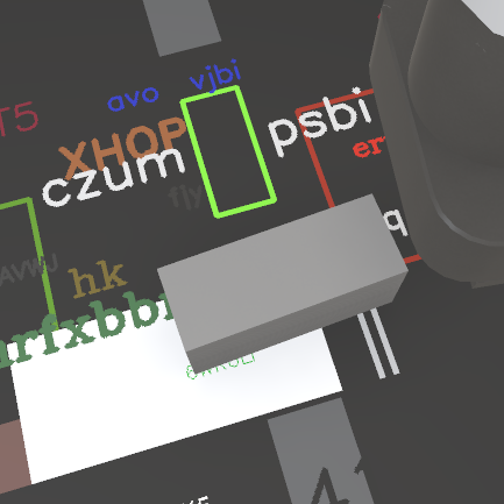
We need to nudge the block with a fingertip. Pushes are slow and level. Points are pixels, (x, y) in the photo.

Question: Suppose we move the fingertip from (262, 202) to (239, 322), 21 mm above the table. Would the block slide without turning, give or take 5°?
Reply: No.
